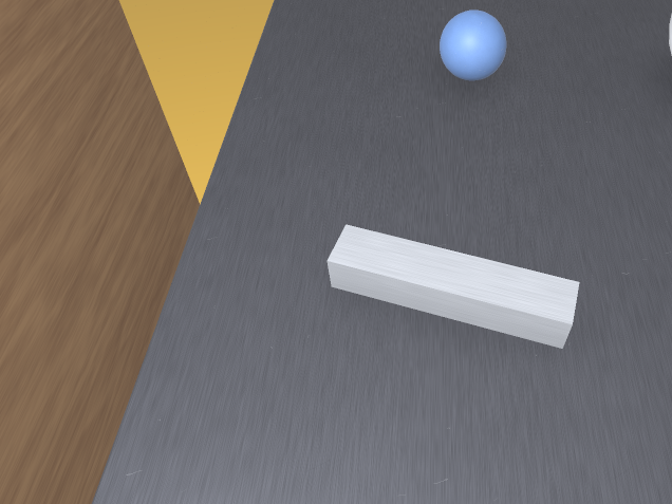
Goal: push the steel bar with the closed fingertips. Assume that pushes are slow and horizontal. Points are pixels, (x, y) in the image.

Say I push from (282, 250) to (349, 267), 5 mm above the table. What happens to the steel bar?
It slides along with almost no turn.
